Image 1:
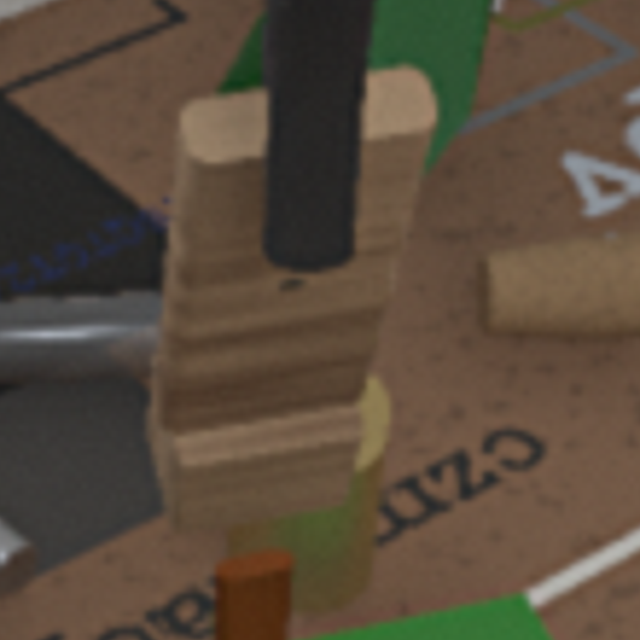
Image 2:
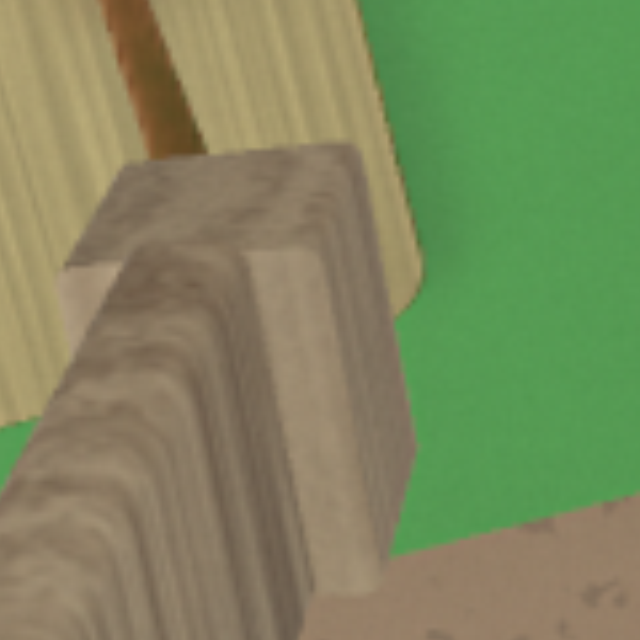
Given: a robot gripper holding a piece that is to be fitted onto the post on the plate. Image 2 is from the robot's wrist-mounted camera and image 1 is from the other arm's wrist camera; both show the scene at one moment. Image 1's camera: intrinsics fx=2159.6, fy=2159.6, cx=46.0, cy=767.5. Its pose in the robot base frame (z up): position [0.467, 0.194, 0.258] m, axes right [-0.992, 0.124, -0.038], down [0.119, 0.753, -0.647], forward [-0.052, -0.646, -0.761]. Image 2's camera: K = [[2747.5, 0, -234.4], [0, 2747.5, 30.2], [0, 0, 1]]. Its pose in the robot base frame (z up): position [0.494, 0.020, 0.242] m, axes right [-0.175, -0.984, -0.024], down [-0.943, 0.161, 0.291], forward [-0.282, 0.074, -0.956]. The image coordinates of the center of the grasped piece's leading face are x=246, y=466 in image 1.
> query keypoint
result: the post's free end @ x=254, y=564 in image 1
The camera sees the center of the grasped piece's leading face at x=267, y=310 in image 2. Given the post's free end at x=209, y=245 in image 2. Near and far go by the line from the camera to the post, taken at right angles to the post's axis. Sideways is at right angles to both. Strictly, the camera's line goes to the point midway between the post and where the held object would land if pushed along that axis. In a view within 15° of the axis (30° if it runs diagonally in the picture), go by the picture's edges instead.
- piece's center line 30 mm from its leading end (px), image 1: x=271, y=322
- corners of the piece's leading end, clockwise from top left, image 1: x=145, y=426, x=317, y=398, x=348, y=506, x=172, y=536
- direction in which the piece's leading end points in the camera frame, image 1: [-0.01, 0.38, 0.93]
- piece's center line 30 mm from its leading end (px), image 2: x=167, y=555
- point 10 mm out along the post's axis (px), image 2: x=229, y=304
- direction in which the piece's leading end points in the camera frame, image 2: [0.33, -0.33, 0.88]
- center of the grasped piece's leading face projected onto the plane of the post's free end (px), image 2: x=234, y=225
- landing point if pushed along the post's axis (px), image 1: x=242, y=555
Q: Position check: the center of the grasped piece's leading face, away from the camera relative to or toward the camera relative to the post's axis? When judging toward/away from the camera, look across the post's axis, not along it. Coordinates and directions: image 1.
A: away
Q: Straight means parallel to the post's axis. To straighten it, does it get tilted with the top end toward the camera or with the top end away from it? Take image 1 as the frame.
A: Top away
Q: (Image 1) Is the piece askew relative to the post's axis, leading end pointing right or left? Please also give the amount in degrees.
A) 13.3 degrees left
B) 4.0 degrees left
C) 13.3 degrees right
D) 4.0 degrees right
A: B
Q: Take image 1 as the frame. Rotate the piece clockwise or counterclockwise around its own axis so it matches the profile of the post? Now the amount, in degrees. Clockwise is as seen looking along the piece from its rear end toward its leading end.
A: counterclockwise, 3.5 degrees
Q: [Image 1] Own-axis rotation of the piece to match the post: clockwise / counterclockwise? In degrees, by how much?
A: counterclockwise, 3.5 degrees
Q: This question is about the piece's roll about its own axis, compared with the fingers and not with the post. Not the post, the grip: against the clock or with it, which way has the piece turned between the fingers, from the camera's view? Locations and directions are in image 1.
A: against
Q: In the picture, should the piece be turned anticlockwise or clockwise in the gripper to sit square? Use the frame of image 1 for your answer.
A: clockwise
